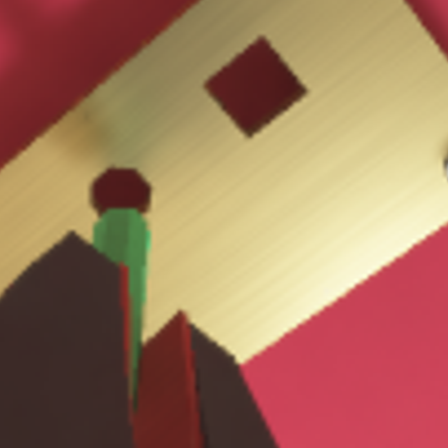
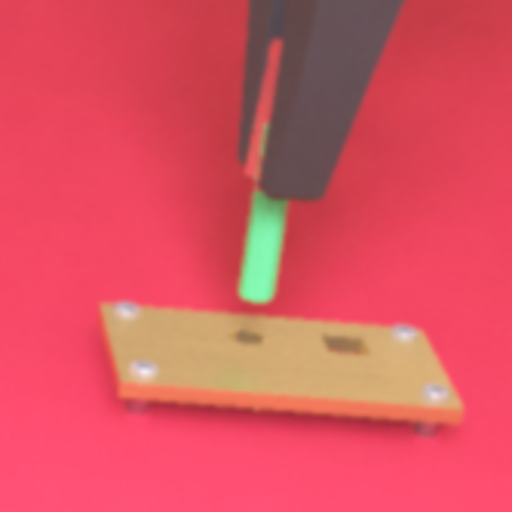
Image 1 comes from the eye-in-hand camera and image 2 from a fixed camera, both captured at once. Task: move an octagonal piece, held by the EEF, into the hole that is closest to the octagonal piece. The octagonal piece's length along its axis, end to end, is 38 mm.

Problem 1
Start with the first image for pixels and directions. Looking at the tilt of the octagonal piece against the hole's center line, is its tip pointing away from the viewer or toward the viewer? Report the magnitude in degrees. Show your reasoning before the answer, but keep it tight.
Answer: Tip at [122, 232]
10 mm back along its center line: [117, 269]
If it were straight, that would be at [121, 268]
The difference has a component of 0.6 px away from the viewer
At about 7.37 px/mm, that's 0.6 / 7.37 = 0.1 mm
Its rear end leans asin(0.1 / 10) = 1° that way, so its tip points toward the viewer
Answer: toward, 1°
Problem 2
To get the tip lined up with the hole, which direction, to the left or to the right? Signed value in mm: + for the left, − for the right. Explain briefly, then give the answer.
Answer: Tip at [122, 232], hole at [120, 196]
Gap along the axis ≈ 9.9 mm
Pushed straight in, it lands at [123, 199]
Its miss has a component of 3.6 px to the right
Scale that way ≈ 7.42 px/mm
Offset = 3.6 / 7.42 = 0.5 mm
Answer: 0.5
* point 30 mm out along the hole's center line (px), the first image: [115, 307]
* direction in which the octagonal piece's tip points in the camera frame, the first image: [0.06, -0.55, 0.83]
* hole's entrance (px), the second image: [247, 336]
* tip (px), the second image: [255, 296]
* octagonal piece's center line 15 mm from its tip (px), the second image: [265, 231]
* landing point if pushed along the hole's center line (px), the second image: [247, 338]
